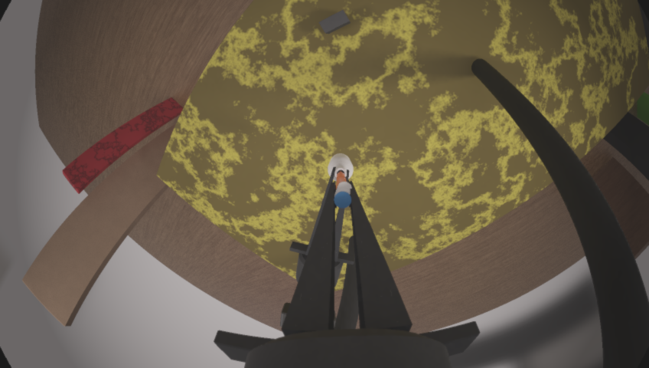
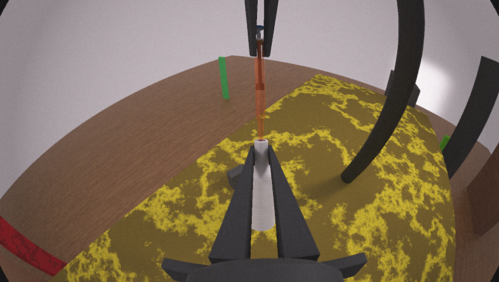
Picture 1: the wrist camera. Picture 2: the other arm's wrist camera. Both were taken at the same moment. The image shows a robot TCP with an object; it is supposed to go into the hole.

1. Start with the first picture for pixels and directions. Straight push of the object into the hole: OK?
Yes. It's lined up and straight, so guide it straight in.
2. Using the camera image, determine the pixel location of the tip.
(340, 173)
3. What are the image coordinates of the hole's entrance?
(340, 173)
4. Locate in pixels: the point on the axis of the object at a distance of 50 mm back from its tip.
(341, 181)
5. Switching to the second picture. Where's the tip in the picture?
(260, 140)
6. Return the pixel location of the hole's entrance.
(261, 140)
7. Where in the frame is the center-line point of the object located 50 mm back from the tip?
(260, 87)
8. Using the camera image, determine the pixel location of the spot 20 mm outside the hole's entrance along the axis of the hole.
(260, 119)
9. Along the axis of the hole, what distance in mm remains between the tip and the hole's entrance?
0.2 mm
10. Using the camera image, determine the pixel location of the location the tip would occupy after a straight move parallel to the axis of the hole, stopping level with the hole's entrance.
(260, 140)
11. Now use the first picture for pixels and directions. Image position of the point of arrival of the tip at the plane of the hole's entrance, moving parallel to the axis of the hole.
(340, 173)
